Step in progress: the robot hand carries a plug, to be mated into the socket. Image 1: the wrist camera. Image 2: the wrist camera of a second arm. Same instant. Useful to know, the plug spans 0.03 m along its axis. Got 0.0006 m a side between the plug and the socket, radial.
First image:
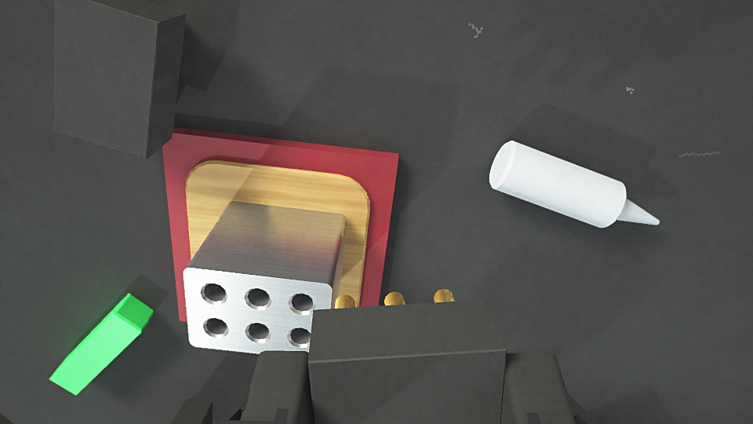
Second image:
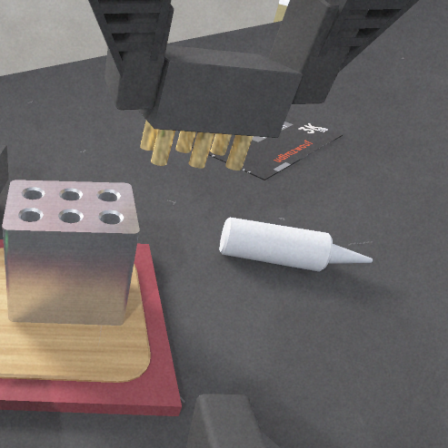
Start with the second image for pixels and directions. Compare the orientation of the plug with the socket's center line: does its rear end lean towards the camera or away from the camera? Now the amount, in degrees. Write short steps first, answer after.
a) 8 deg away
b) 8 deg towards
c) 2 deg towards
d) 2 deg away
If it were straight, the plug would be seen about 63° from end-on
It's seen about 71° from end-on
Its rear end leans 71 - 63 = 8° away from the camera, so its leading end points towards the camera
So: a

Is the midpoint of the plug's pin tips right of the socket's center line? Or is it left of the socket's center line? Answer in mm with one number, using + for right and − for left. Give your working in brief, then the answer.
Leading end at (189, 157), socket at (70, 204)
Gap along the axis ≈ 10.5 mm
Pushed straight in, it lands at (183, 186)
Its miss has a component of 108.6 px right
Scale that way ≈ 3.18 px/mm
Offset = 108.6 / 3.18 = 34.2 mm
So: +34.2

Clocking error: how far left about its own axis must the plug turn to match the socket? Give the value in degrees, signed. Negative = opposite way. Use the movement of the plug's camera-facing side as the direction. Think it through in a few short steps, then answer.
Across its leading end, its midline runs from (147, 154) to (230, 160)
Matched to the socket, that would run from (146, 152) to (232, 162)
So it's rolled about 8° right
So: +8

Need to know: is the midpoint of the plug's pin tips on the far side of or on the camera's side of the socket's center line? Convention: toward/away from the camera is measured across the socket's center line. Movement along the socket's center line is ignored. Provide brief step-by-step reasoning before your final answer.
The second image: leading end at (189, 157), socket at (70, 204)
The first image: leading end at (394, 321), socket at (258, 316)
Let g be the gap along the axis, d the offset away from the second image's camera, and s the offset to the right in the second image
s ≈ 34.2 mm
In the second image it looks 16.3 mm out along the axis: 0.83 g + 0.55 d - 0.08 s = 16.3
In the first image it looks -9.6 mm out along the axis: 0.67 g - 0.73 d - 0.09 s = -9.6
Solving: g = 10.6 mm, d = 18.6 mm
So: Far side

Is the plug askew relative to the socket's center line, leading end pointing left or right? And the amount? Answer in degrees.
Left, 4 deg

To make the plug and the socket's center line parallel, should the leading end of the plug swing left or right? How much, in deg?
Right, 4 deg
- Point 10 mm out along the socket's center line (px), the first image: (248, 341)
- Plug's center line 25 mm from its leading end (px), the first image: (406, 392)
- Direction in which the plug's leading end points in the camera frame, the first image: [-0.06, -0.37, 0.93]
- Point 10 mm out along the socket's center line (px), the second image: (72, 176)
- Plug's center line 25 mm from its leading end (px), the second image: (213, 74)
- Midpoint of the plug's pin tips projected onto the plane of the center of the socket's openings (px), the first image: (395, 295)

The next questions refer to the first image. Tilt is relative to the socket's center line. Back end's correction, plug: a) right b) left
b

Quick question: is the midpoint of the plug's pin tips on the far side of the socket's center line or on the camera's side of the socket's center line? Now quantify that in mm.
Camera's side, 16.6 mm

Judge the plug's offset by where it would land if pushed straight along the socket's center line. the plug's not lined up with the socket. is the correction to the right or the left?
to the left

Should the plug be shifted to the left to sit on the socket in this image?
Yes
